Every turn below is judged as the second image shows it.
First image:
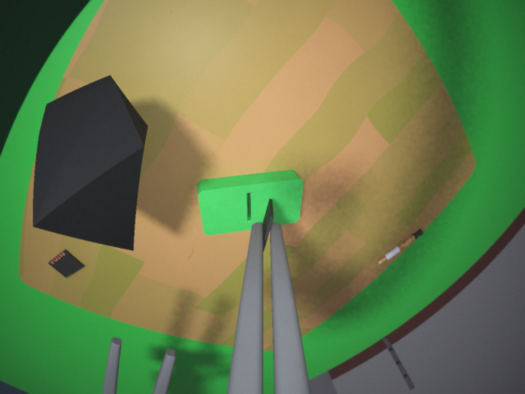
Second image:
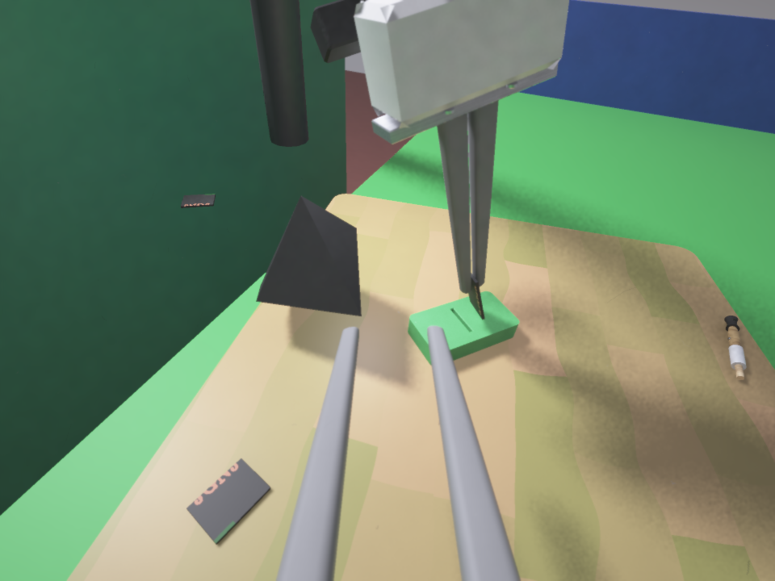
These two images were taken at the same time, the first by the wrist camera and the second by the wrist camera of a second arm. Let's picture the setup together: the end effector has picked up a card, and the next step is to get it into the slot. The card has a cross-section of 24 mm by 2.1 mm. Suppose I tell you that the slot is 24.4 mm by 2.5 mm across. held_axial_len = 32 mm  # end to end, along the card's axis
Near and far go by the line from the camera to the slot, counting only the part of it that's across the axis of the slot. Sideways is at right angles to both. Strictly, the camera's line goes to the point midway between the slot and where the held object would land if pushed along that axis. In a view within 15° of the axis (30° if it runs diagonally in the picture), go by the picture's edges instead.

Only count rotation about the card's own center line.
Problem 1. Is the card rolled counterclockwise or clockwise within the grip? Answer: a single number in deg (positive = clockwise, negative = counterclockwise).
15
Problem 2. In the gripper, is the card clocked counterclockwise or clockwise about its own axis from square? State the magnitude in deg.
clockwise, 15°
